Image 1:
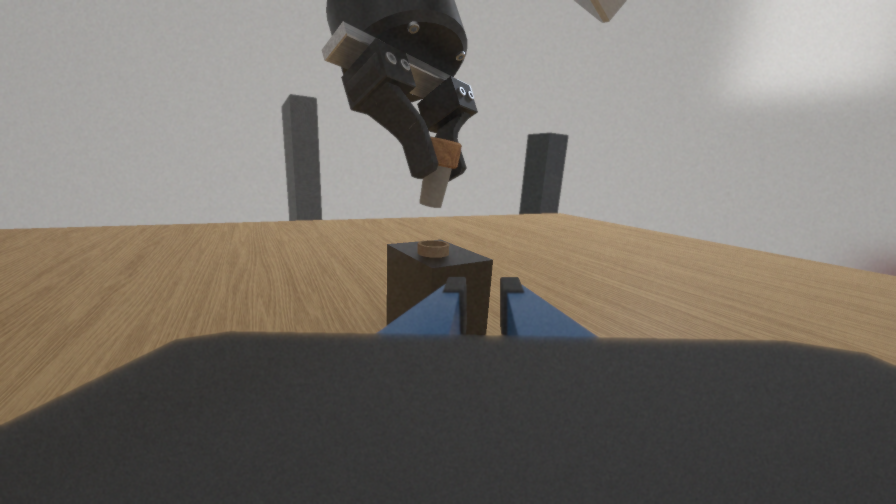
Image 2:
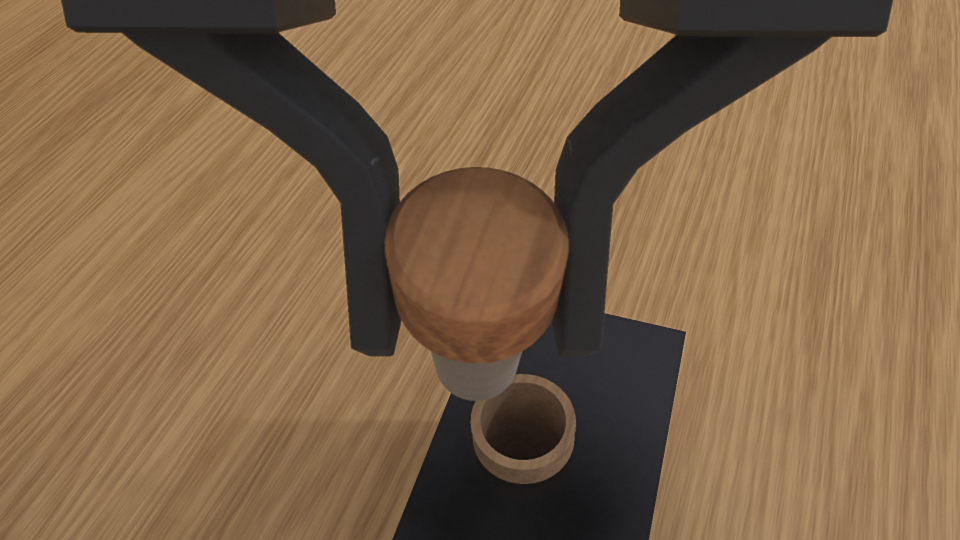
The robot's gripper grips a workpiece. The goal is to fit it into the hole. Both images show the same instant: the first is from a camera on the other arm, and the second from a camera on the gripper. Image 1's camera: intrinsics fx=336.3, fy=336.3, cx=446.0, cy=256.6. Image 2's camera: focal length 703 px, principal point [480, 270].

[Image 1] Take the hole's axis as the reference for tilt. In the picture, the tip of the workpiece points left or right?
left
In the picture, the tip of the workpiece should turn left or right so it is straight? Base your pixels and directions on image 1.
right
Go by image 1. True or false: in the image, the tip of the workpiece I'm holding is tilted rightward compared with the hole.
False
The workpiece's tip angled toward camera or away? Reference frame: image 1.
away
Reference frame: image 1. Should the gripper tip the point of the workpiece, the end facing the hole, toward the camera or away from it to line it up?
Toward the camera
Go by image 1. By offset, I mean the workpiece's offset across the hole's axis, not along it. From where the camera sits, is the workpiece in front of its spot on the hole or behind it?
in front
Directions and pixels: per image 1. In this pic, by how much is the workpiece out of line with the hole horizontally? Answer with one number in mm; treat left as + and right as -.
+2.6 mm
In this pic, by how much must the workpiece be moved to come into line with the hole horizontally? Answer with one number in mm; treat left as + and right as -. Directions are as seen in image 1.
-2.6 mm
